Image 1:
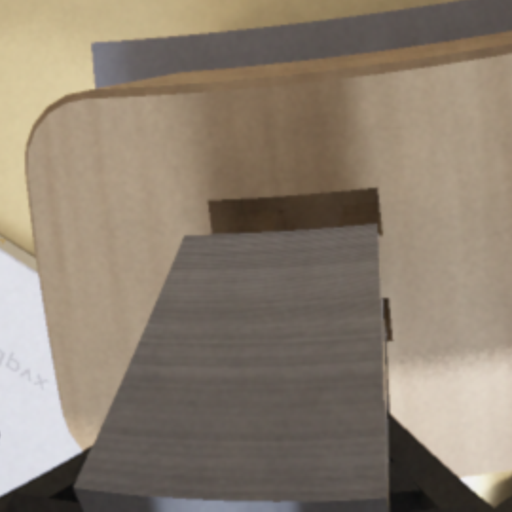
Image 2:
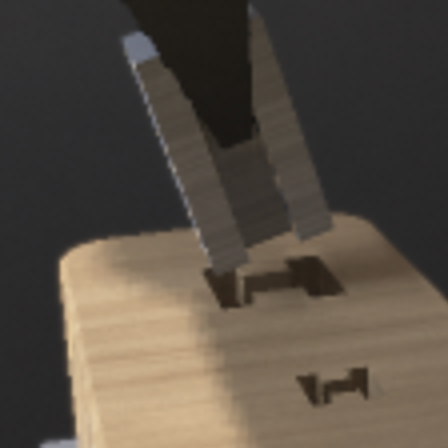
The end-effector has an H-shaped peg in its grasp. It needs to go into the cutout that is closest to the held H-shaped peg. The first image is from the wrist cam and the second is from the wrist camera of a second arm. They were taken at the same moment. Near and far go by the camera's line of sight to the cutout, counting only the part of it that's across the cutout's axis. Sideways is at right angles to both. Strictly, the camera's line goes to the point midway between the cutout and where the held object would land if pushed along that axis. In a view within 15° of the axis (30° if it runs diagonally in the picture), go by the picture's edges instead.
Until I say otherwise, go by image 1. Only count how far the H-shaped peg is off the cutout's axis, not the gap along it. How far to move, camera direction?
0.7 mm toward the camera.

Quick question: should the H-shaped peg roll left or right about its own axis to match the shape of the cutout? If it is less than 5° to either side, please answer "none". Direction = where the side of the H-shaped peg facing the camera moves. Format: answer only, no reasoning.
none

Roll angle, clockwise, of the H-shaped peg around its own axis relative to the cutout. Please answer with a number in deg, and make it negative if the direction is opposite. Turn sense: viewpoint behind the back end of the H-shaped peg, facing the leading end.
1

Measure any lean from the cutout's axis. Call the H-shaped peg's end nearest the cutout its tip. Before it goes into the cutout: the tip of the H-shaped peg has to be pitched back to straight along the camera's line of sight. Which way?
Away from the lens

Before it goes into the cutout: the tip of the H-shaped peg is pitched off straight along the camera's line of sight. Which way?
Toward the lens
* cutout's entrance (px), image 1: (300, 274)
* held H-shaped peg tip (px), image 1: (290, 305)
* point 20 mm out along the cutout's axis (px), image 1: (267, 346)
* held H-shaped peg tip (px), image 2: (263, 231)
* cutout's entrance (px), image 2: (271, 281)
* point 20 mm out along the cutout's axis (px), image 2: (263, 153)
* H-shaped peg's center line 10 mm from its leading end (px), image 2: (241, 172)
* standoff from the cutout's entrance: 7.9 mm
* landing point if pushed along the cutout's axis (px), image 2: (266, 281)
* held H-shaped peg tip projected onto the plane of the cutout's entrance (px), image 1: (300, 280)

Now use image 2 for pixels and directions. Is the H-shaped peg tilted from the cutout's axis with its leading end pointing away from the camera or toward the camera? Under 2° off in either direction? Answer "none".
away

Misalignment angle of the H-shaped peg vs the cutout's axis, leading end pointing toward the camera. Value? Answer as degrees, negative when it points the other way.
-5
